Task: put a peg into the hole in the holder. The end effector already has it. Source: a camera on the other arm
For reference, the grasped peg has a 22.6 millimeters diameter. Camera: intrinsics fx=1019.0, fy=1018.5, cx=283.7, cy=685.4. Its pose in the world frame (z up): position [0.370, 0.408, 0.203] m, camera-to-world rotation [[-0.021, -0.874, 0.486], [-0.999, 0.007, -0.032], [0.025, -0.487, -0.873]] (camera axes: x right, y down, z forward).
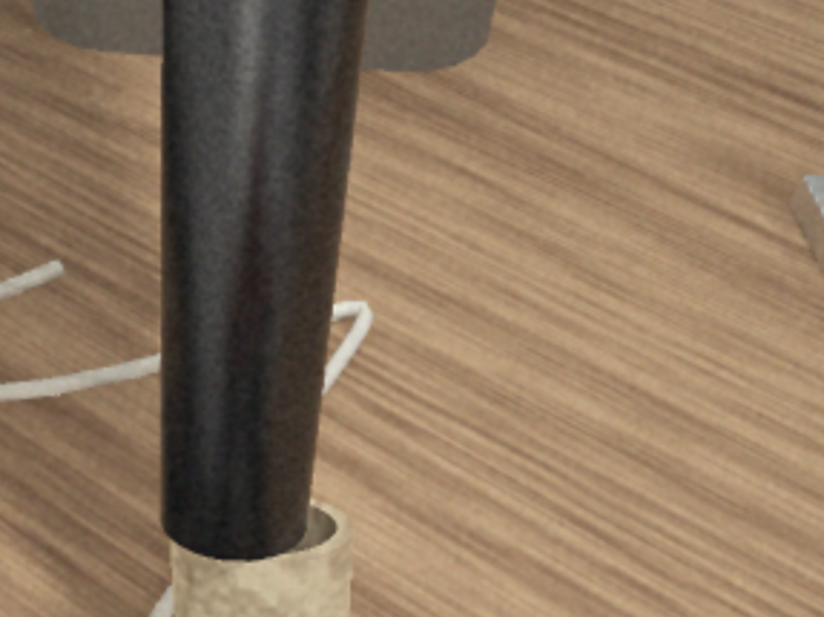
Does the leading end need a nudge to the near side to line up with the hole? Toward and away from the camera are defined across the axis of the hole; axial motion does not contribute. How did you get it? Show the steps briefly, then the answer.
Leading end at (233, 518), hole at (261, 525)
Gap along the axis ≈ 2.5 mm
Pushed straight in, it lands at (234, 534)
Its miss has a component of 8.8 px to the near side
Scale that way ≈ 2.44 px/mm
Offset = 8.8 / 2.44 = 3.6 mm
Final answer: no
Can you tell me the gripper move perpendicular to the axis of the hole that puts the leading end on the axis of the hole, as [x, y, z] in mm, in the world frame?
[3.1, -4.3, -1.8]
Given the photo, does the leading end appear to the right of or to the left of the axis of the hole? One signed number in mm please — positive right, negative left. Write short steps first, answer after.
Leading end at (233, 518), hole at (261, 525)
Gap along the axis ≈ 2.5 mm
Pushed straight in, it lands at (234, 534)
Its miss has a component of 27.7 px left
Scale that way ≈ 6.44 px/mm
Offset = 27.7 / 6.44 = 4.3 mm
Final answer: -4.3
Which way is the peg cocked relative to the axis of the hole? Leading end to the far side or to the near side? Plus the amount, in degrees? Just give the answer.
far side, 11°
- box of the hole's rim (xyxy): [186, 498, 336, 555]
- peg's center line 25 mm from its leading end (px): (243, 362)
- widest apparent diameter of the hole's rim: 151 px
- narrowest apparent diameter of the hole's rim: 57 px
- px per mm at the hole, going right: 6.4
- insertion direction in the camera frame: [-0.01, 0.86, 0.51]
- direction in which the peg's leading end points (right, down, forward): [-0.09, 0.74, 0.67]
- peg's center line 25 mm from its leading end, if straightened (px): (231, 350)
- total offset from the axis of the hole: 5.6 mm
